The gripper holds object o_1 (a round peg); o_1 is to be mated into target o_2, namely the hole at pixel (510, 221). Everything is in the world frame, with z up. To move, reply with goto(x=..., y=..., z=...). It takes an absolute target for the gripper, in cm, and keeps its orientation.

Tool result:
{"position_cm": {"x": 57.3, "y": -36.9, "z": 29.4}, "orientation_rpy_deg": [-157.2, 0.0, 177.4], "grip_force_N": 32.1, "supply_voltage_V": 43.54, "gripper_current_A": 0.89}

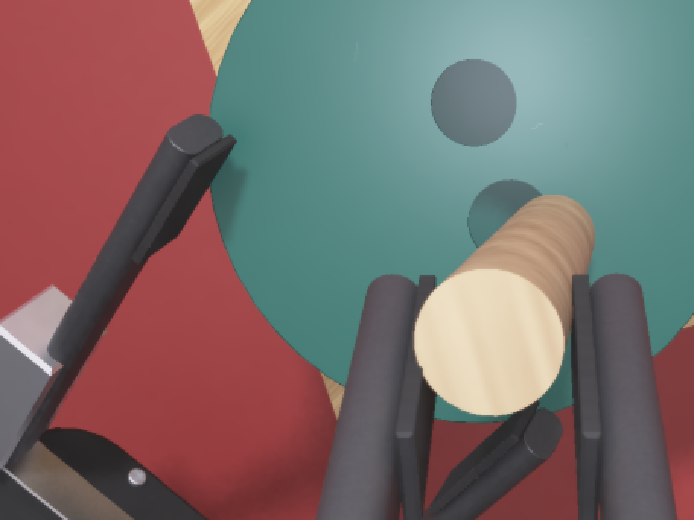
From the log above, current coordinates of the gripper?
{"x": 57.3, "y": -36.9, "z": 29.4}

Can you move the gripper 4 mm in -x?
goto(x=56.9, y=-36.9, z=29.4)
